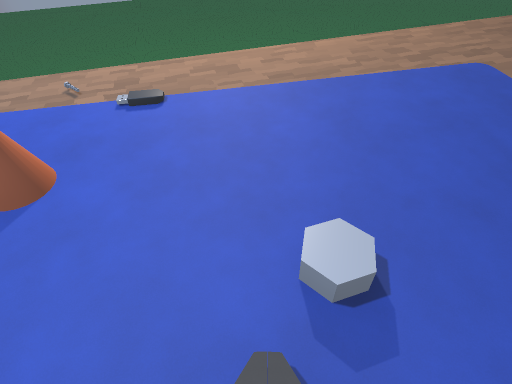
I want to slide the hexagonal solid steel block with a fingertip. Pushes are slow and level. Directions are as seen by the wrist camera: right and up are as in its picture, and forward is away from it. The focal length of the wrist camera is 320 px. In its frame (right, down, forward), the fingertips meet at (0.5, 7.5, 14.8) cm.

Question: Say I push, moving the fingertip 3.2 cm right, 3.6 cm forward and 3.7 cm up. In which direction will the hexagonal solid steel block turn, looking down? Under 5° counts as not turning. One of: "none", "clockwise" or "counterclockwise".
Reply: clockwise
